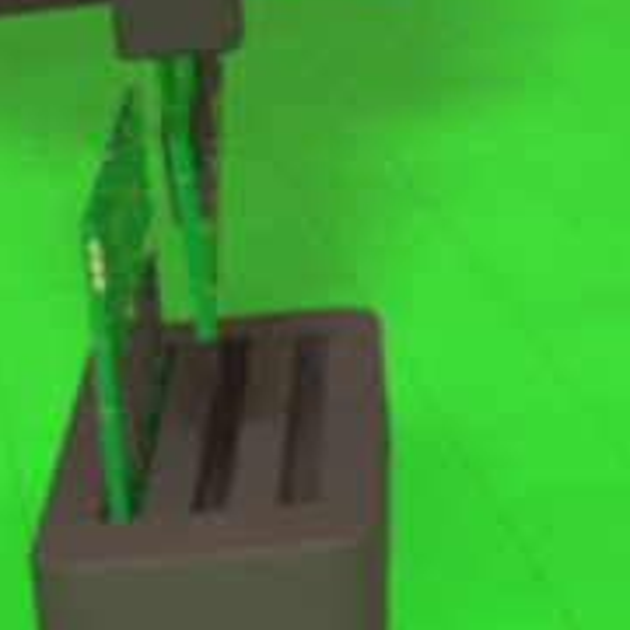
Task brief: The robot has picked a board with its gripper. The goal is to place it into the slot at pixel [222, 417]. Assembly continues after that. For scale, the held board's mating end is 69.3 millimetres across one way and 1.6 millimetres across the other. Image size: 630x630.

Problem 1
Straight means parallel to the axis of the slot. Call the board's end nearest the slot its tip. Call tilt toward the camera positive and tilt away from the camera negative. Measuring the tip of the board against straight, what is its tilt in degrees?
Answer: -13°
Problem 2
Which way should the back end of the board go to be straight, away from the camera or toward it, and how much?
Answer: Away from the camera, 13 degrees.
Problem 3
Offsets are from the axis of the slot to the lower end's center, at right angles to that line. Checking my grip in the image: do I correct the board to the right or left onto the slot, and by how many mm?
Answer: Left, 1.3 mm
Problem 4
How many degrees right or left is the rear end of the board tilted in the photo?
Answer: 3° left.
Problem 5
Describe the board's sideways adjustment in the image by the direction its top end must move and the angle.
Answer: Right, 3°
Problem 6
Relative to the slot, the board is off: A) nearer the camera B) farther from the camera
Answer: A
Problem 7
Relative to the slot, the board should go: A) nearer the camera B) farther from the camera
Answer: B
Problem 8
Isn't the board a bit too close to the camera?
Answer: Yes
